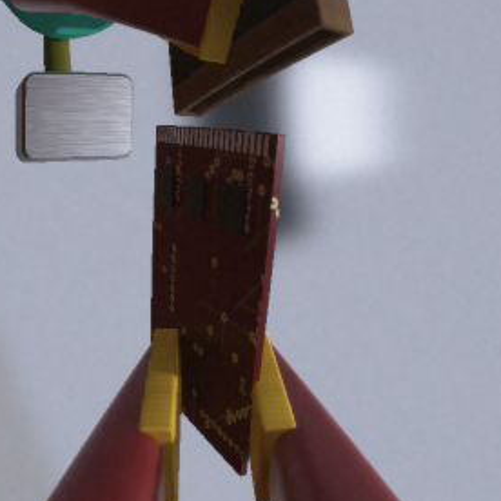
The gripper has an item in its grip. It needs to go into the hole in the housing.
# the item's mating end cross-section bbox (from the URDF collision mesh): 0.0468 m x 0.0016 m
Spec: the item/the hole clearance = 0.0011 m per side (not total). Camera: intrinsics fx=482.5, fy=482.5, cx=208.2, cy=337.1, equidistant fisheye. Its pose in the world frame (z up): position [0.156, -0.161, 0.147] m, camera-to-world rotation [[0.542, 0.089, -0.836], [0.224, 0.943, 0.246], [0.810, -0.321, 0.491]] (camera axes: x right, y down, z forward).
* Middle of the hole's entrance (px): (247, 79)
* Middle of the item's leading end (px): (208, 127)
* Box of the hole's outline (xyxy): [184, 30, 339, 114]
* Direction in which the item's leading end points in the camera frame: [0.06, -0.90, -0.43]
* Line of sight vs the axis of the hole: 69°
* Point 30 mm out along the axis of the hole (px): (262, 225)
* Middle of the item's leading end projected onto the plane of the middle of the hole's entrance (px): (204, 85)
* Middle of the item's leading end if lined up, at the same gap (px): (252, 122)

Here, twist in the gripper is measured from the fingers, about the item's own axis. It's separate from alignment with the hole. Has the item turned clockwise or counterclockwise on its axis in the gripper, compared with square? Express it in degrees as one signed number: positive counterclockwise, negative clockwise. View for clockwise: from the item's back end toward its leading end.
-28

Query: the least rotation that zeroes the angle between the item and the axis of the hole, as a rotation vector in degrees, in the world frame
[-1, -3, -18]

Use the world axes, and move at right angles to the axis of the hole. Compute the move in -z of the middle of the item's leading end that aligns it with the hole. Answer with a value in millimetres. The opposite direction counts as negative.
-6

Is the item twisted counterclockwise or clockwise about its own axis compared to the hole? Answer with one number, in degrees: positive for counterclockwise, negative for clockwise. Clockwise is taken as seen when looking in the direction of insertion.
-1

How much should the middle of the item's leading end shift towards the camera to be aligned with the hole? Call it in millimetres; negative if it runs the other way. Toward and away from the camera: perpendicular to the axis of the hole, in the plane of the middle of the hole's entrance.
1

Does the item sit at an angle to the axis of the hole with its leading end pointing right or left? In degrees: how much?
10° right

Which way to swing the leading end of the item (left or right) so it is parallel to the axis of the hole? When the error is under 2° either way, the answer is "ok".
Left

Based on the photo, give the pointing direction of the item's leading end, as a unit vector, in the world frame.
[0.31, -0.94, 0.13]

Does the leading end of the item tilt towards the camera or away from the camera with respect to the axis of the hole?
Towards

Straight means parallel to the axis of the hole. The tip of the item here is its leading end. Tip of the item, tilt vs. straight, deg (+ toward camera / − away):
15°
